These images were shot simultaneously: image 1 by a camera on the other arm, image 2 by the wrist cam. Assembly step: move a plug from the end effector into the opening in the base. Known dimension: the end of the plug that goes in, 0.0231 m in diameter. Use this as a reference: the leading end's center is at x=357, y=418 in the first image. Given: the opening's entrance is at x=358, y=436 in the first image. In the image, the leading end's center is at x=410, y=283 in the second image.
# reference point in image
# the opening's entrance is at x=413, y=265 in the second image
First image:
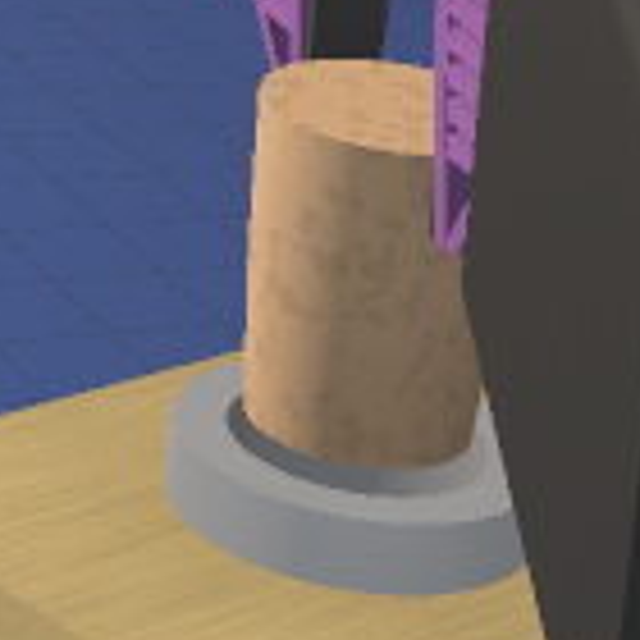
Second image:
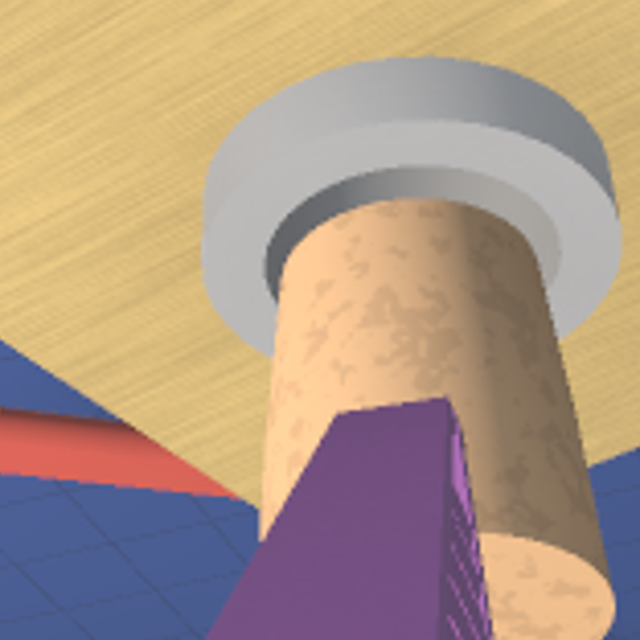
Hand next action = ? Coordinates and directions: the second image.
It's lined up and straight, so push it straight in.
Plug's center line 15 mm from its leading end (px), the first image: x=376, y=261
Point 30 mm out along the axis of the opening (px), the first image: x=398, y=122
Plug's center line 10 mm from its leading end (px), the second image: x=418, y=386
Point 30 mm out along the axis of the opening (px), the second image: x=440, y=605
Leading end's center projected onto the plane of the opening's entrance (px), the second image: x=409, y=266
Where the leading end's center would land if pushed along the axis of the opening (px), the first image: x=354, y=436
